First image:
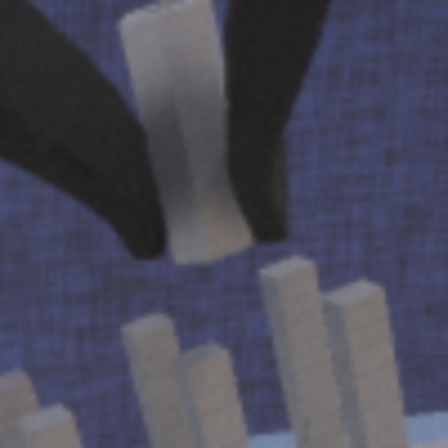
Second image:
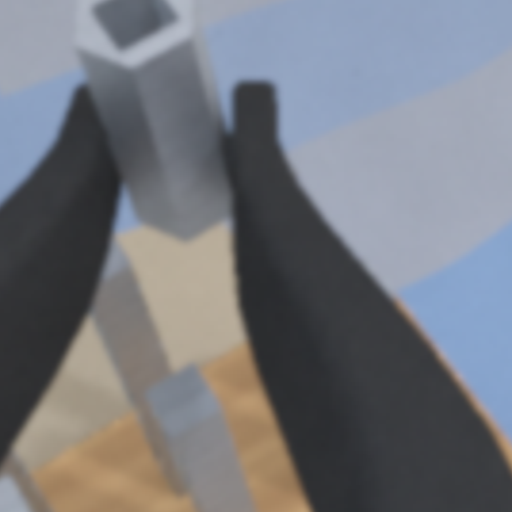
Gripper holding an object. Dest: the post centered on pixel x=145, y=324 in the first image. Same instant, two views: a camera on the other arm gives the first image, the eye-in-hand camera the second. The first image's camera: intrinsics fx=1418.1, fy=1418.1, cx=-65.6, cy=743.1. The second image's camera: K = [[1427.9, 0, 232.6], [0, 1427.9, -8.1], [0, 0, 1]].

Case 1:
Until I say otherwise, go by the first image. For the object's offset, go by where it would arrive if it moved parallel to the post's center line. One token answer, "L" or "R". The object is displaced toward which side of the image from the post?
R
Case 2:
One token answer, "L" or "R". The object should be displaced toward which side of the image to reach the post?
L
